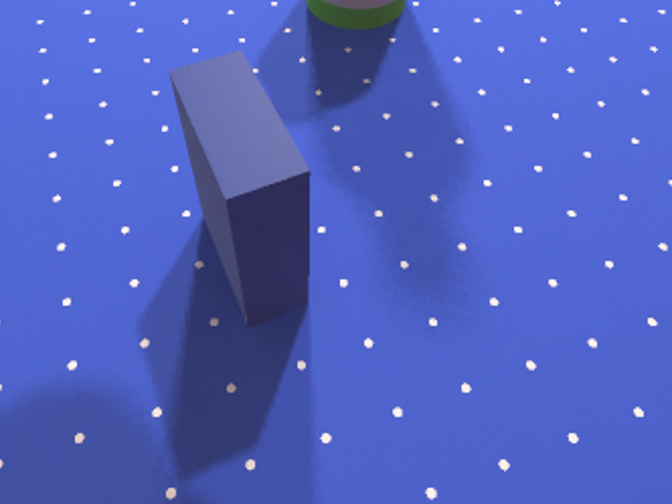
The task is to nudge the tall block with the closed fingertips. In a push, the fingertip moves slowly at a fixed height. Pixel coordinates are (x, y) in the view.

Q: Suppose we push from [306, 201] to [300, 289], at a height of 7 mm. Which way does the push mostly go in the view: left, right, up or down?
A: down

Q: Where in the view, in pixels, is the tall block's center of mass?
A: [245, 198]

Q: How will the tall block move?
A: It slides, and turns clockwise by about 10° (seen from above).
